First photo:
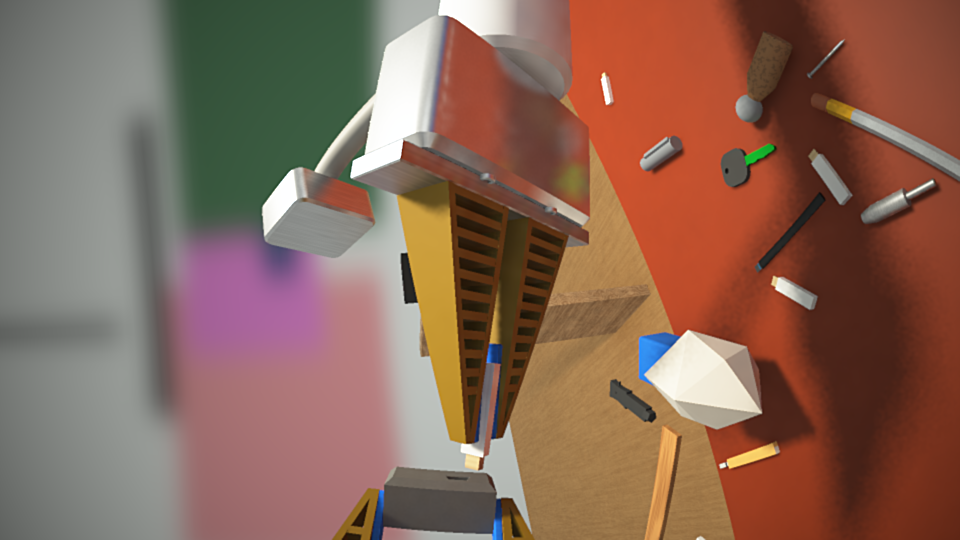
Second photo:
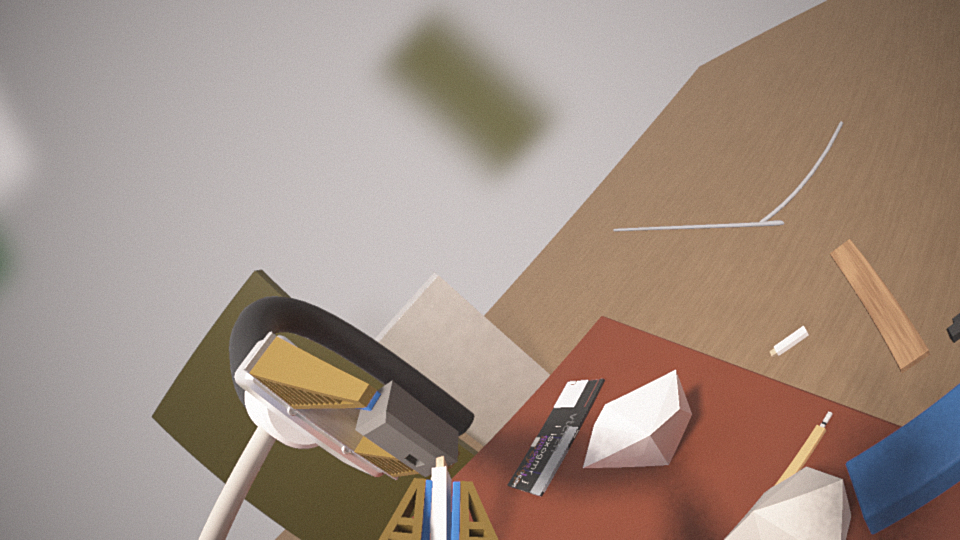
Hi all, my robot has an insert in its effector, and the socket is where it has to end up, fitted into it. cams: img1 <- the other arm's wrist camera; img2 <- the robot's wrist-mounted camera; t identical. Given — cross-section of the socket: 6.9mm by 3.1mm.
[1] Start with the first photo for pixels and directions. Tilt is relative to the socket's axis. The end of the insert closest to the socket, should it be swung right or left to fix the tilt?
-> It should be swung right.
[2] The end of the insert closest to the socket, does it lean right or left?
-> It leans left.
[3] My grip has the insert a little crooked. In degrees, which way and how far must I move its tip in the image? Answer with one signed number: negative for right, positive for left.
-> -3.1°
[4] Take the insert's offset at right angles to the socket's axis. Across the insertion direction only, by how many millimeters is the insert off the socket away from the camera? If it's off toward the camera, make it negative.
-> +8.6 mm
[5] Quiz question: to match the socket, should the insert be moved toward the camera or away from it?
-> Toward it
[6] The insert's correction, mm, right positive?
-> -4.5 mm
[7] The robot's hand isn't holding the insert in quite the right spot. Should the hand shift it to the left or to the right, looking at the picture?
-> It should shift it to the left.
